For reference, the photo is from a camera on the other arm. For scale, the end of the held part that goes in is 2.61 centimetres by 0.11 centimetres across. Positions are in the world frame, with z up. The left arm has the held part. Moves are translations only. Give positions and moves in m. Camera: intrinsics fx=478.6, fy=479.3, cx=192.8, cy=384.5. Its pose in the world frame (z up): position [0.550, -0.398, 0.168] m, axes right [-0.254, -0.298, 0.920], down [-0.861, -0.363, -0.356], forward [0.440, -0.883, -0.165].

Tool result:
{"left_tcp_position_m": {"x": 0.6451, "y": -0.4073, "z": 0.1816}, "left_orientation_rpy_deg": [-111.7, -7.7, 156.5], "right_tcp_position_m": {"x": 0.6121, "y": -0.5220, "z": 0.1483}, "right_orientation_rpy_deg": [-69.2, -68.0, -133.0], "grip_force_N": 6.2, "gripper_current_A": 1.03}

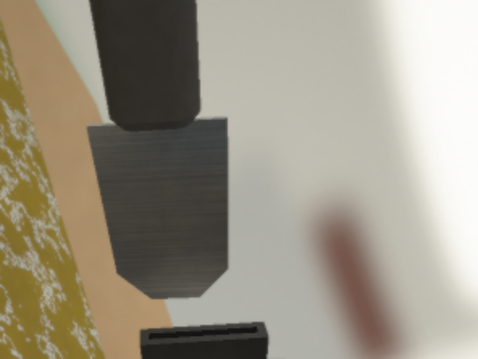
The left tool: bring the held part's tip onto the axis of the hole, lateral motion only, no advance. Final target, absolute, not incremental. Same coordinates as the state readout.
{"x": 0.6411, "y": -0.4080, "z": 0.1876}

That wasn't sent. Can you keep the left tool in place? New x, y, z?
{"x": 0.6451, "y": -0.4073, "z": 0.1816}
